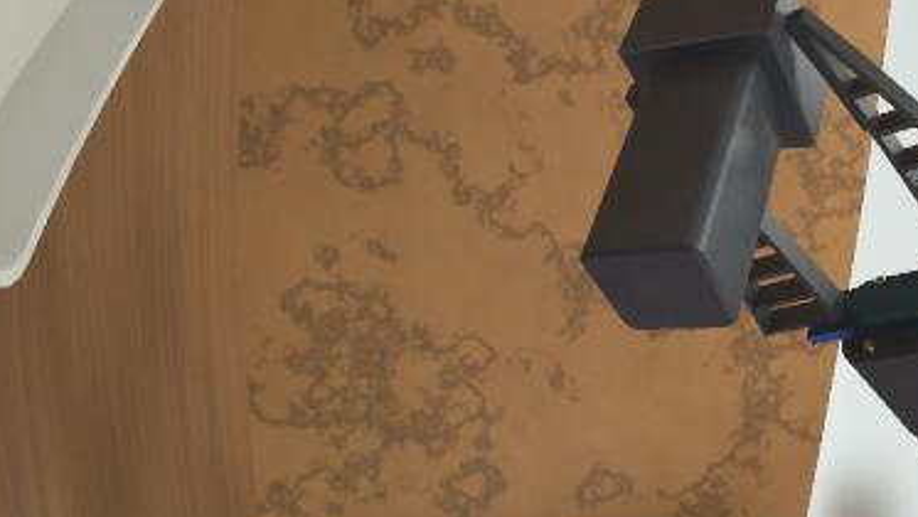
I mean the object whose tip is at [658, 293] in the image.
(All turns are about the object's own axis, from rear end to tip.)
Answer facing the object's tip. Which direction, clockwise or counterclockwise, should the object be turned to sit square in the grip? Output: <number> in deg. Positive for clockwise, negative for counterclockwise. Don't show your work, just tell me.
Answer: -17

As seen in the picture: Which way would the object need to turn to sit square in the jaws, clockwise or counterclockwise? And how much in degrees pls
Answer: 17 deg counterclockwise

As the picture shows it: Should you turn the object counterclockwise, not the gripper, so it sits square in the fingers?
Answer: yes
